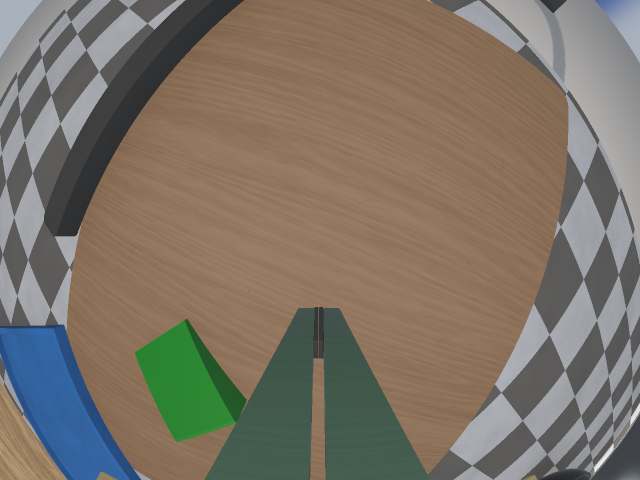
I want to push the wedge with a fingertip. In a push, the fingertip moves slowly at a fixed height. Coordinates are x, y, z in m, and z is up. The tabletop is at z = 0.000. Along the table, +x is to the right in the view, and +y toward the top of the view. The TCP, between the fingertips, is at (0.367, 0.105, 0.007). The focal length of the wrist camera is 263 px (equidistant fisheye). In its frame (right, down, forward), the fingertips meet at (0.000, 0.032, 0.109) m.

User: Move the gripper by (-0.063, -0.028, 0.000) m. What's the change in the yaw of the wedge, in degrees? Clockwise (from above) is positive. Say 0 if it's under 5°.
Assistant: -23

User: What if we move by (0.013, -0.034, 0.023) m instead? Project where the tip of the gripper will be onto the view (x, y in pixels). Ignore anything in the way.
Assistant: (351, 409)

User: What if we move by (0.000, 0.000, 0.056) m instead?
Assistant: (318, 384)
